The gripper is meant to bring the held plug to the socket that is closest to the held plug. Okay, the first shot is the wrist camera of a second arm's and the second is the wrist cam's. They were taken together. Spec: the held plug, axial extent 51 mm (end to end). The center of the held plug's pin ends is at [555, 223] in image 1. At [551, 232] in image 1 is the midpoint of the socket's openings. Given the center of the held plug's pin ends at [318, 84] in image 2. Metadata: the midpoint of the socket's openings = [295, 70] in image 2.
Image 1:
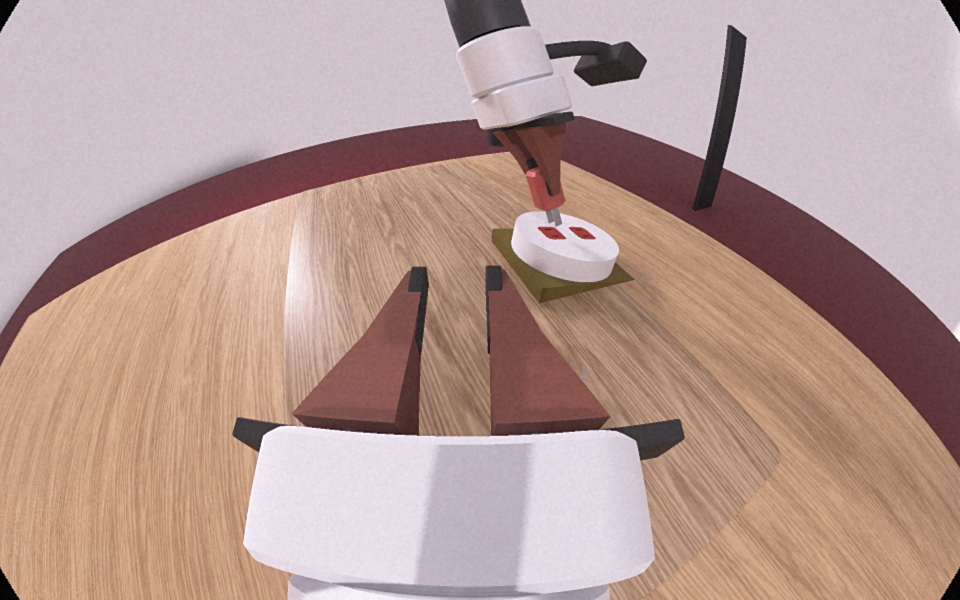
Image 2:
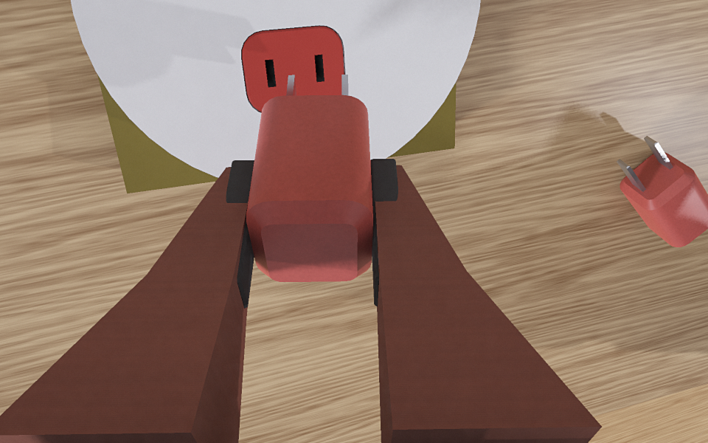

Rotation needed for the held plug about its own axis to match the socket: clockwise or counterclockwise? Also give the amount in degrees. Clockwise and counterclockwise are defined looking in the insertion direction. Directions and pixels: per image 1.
0°
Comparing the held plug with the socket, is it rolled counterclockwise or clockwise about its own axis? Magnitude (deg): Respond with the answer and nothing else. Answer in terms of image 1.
0°
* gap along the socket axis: 11.1 mm
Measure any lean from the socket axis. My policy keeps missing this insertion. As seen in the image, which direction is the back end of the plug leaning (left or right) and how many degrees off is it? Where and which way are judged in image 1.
Left, 27 degrees
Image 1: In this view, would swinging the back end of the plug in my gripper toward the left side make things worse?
Yes
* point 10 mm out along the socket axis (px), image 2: [301, 78]
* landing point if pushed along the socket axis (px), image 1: [552, 234]
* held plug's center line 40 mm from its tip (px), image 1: [543, 181]
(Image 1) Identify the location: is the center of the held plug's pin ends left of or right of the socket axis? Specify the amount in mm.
right, 0.9 mm
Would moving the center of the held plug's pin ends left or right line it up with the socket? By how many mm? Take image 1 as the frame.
left, 0.9 mm
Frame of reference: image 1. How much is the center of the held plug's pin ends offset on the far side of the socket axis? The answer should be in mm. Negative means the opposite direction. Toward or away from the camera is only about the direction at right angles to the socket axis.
-4.3
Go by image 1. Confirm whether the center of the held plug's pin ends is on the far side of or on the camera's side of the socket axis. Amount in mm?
camera's side, 4.3 mm
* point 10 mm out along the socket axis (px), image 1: [554, 222]
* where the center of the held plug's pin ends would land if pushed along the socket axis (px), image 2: [311, 76]
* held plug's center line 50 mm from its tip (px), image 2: [311, 248]
